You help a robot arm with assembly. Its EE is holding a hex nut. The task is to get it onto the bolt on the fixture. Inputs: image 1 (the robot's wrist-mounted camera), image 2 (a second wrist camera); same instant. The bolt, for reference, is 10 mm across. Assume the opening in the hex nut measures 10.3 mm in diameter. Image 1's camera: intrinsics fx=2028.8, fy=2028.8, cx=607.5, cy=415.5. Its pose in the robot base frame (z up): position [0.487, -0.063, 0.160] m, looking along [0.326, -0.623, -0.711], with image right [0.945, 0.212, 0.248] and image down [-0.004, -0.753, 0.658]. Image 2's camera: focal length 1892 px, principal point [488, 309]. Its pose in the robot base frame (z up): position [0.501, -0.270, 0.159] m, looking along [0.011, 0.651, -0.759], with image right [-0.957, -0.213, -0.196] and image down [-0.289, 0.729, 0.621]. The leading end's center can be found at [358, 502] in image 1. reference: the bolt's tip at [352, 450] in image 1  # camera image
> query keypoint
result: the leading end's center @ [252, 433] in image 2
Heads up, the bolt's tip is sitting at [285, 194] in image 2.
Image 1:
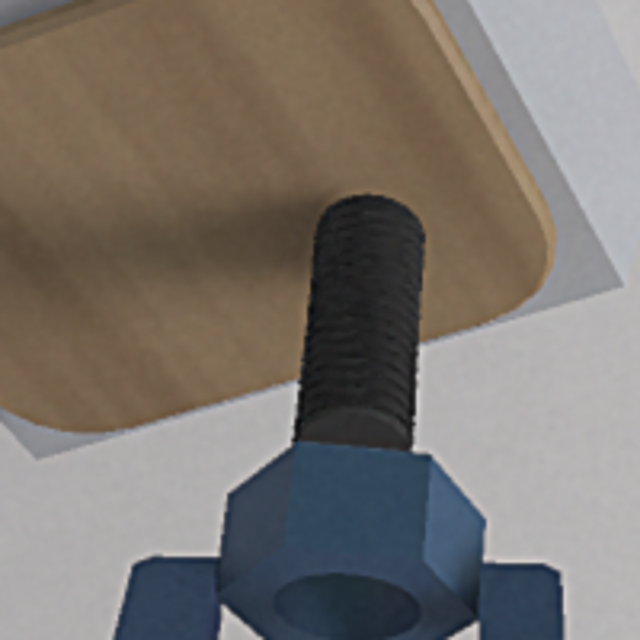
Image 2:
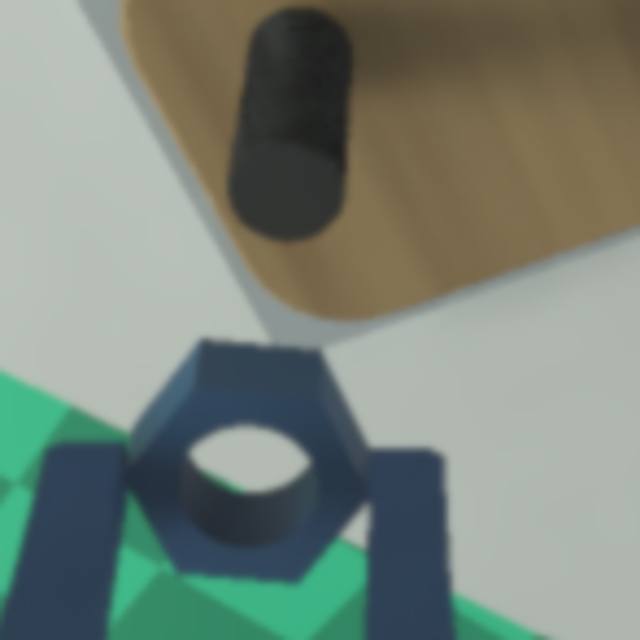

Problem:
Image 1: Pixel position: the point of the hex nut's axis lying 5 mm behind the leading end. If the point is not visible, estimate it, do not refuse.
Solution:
[351, 564]
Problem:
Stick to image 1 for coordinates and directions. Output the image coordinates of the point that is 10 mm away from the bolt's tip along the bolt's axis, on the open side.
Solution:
[344, 546]
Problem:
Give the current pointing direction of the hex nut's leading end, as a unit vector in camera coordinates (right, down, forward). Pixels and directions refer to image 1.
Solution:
[0.02, -0.84, 0.54]
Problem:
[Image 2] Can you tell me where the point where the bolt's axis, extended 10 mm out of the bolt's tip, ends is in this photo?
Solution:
[278, 260]
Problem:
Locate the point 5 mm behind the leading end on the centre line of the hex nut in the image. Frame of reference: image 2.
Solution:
[249, 465]
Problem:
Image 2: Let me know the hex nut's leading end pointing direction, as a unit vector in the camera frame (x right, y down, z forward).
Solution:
[-0.07, -0.42, 0.91]
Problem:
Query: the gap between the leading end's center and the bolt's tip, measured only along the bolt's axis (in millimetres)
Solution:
15.7
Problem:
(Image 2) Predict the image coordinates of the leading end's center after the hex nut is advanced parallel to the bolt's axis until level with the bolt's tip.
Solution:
[265, 320]
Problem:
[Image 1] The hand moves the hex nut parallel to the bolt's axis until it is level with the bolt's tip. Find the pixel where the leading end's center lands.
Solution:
[370, 344]
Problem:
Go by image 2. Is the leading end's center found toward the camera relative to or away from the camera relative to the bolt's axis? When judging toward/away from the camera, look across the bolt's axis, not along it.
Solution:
away
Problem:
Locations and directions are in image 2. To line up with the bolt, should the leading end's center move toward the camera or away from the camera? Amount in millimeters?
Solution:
12.6 mm toward
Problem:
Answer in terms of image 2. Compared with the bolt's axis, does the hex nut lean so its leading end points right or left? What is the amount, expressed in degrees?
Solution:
1° left
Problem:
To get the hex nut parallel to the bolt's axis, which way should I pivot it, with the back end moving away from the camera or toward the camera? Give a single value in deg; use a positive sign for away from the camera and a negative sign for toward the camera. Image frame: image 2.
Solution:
9
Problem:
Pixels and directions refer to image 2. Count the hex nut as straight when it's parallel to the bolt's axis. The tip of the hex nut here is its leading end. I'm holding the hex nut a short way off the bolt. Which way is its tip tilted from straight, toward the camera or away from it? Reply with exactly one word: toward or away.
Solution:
away
